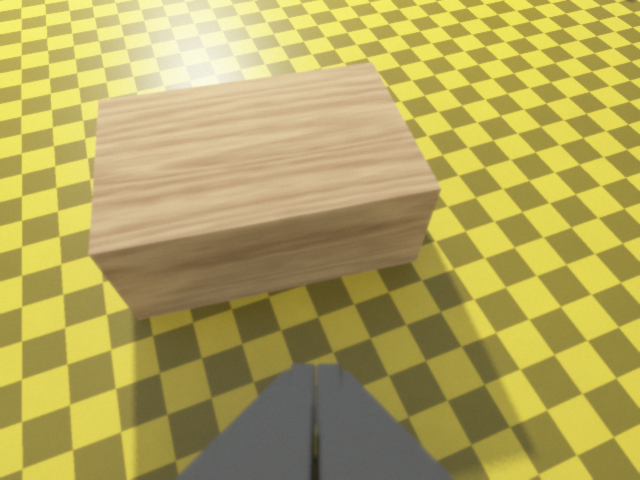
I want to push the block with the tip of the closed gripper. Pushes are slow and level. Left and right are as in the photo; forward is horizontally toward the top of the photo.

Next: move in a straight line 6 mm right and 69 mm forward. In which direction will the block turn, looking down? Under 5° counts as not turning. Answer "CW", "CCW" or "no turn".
CCW

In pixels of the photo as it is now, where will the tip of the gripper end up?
(336, 179)

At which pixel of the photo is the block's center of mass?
(262, 183)

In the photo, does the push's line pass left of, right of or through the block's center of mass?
Right of it
